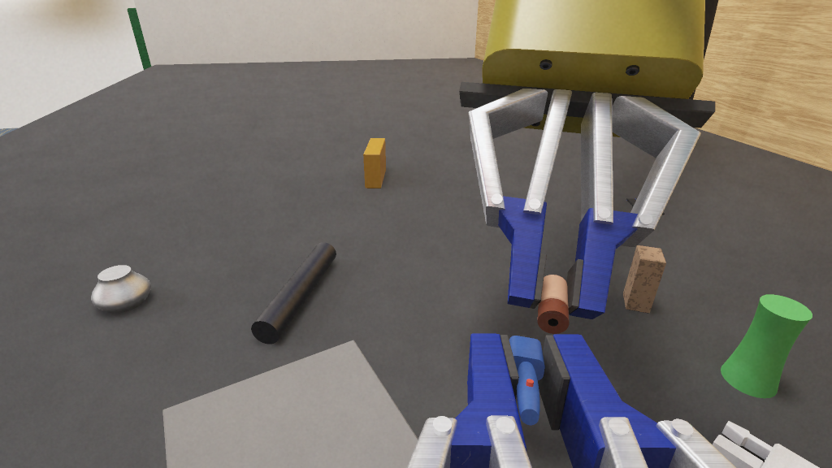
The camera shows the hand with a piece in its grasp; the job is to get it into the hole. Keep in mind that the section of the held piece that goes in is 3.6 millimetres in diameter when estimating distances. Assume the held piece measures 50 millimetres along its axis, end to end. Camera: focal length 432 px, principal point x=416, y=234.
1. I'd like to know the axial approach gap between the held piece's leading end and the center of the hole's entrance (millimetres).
11.2 mm
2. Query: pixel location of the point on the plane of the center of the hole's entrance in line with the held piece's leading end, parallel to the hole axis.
x=525, y=318
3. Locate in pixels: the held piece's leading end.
x=523, y=339
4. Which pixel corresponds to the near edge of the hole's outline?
x=553, y=318
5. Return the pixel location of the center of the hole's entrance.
x=553, y=322
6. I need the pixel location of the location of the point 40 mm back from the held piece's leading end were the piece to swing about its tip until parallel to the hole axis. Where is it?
x=516, y=437
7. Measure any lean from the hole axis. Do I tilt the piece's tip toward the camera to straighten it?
Yes.
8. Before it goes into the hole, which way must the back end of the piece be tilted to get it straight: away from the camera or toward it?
The back end must be tilted 21° away from the camera.
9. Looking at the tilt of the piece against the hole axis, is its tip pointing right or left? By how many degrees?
Left, 4 deg
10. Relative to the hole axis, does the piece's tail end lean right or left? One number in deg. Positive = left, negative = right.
-4
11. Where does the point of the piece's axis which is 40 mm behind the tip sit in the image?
x=528, y=396
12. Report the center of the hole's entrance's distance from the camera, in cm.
17.4 cm
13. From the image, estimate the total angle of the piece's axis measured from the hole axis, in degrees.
22 deg
